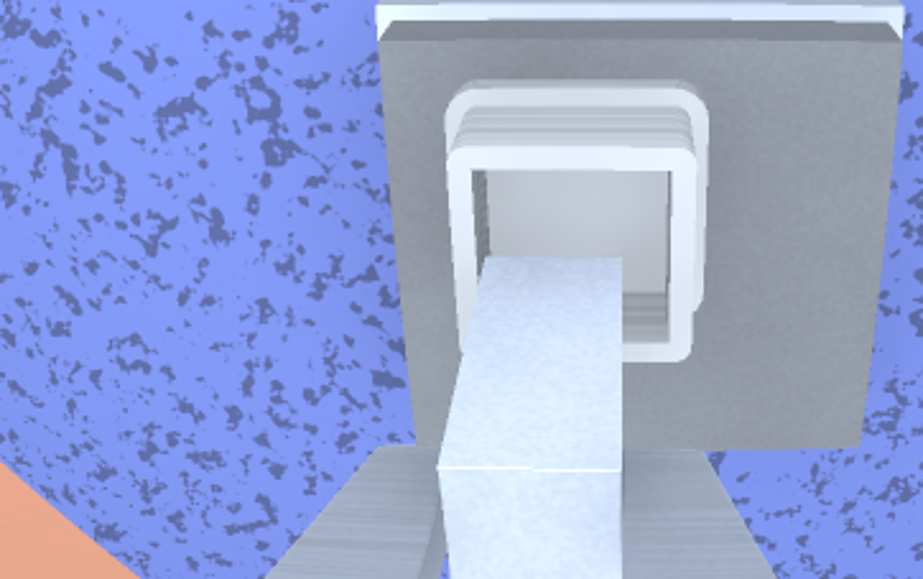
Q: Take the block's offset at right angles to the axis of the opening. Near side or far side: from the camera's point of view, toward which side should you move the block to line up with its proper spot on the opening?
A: Near side
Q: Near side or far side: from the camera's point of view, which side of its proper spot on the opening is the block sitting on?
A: Far side
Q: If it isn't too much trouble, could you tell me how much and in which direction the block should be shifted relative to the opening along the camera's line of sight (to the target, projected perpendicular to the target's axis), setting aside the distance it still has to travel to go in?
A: 6.8 mm toward the camera
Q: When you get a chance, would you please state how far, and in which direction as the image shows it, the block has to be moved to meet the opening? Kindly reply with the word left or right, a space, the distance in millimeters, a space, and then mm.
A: right 1.2 mm
